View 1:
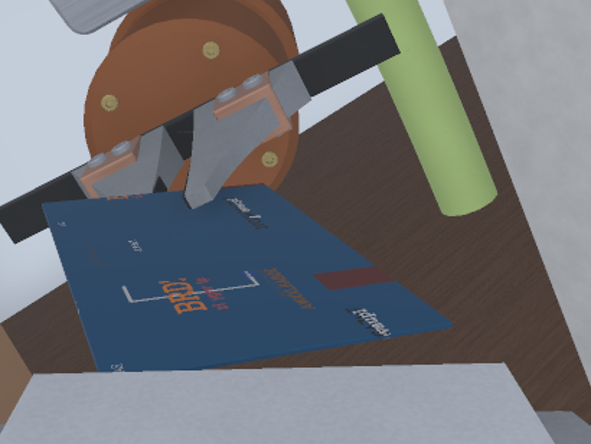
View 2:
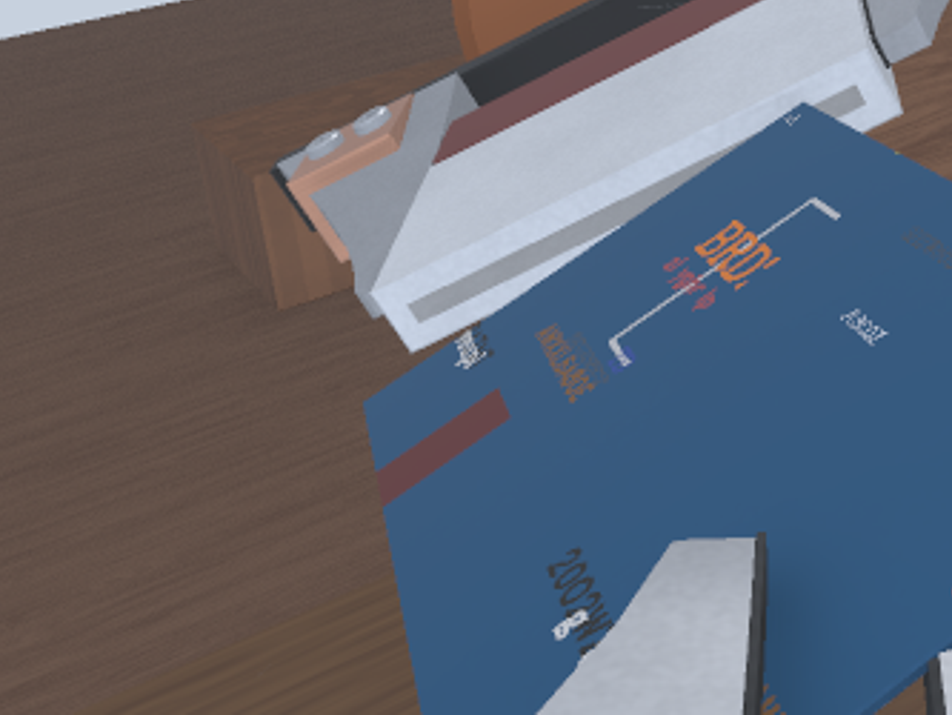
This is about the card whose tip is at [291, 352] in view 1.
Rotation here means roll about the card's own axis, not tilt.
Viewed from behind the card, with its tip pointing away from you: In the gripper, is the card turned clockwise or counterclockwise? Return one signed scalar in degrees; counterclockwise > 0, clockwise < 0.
29
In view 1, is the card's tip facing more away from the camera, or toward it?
Toward
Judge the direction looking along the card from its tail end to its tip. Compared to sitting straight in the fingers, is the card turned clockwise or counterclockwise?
Counterclockwise
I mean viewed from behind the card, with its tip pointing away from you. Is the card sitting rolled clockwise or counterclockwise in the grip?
Counterclockwise
